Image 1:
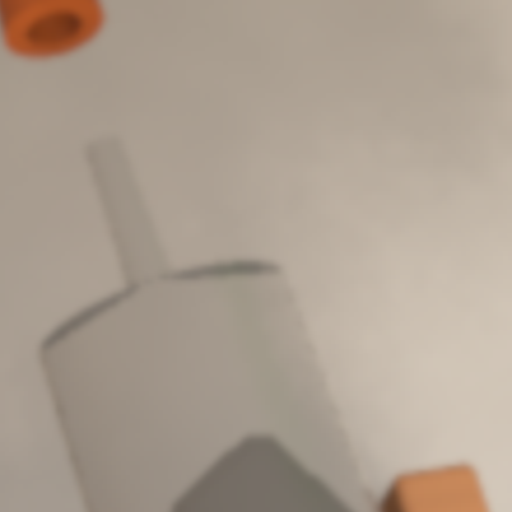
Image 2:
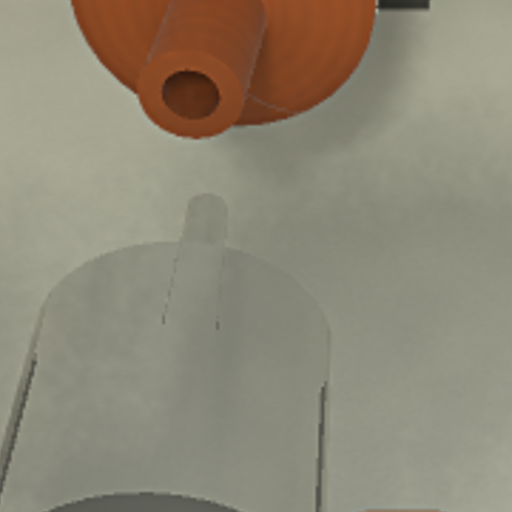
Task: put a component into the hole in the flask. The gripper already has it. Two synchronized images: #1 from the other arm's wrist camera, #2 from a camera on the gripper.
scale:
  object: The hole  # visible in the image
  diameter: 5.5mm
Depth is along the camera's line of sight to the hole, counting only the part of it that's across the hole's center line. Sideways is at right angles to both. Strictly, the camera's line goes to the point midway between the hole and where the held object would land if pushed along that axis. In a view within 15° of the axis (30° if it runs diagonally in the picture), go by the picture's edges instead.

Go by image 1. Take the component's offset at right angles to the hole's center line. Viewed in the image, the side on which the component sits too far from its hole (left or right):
Right

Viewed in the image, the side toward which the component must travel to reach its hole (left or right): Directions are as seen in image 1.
Left

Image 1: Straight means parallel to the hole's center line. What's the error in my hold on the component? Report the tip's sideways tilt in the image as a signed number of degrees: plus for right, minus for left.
-3°

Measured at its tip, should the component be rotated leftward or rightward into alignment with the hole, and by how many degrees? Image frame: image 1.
Rightward, 3°

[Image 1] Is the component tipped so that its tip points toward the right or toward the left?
Its tip points toward the left.

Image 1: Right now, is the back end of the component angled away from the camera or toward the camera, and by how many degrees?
Away from the camera, 5 degrees

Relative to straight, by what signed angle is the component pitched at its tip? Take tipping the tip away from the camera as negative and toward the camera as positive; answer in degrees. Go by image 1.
+5°

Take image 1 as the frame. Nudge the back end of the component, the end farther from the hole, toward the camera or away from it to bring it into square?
Toward the camera

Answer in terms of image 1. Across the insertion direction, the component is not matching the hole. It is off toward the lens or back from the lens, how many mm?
Back from the lens, 6.3 mm.
